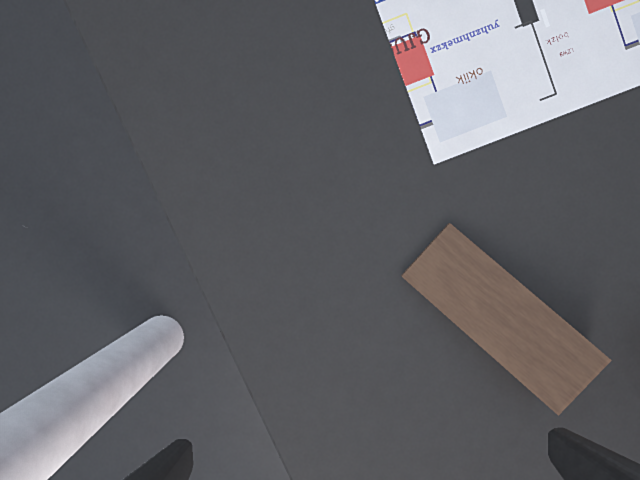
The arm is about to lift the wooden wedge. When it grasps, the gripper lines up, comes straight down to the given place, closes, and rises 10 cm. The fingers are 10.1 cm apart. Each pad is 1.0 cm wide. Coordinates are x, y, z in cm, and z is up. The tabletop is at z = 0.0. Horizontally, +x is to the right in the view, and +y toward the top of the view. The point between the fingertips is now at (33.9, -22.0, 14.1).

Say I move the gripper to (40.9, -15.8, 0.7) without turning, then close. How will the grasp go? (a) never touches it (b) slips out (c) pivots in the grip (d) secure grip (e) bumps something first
a

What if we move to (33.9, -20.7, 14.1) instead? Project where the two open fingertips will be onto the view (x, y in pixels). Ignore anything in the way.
(192, 413) and (549, 402)

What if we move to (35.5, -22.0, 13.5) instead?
(252, 447) and (594, 437)
